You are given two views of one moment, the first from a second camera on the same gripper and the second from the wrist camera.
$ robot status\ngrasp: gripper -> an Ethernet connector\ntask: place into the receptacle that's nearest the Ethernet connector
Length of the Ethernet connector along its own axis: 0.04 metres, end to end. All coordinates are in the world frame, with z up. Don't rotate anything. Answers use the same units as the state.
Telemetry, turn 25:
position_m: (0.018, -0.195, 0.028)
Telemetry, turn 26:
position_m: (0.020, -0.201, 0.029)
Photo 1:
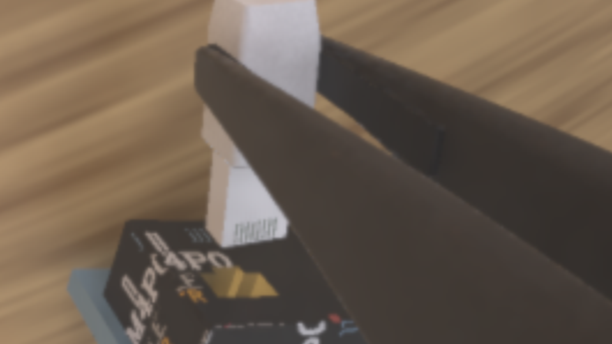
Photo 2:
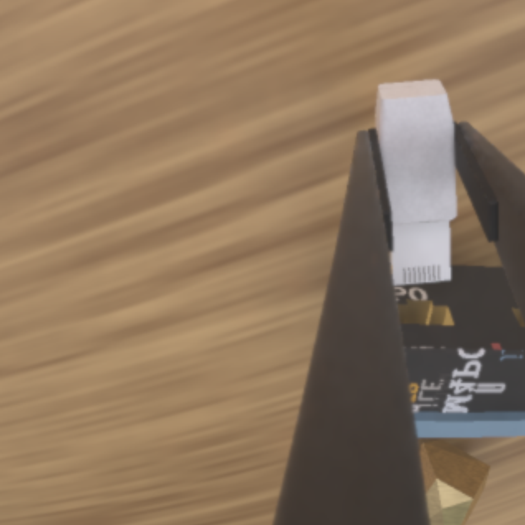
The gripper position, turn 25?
(0.018, -0.195, 0.028)
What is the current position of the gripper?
(0.020, -0.201, 0.029)
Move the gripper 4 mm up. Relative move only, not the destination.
(0.000, 0.000, 0.004)
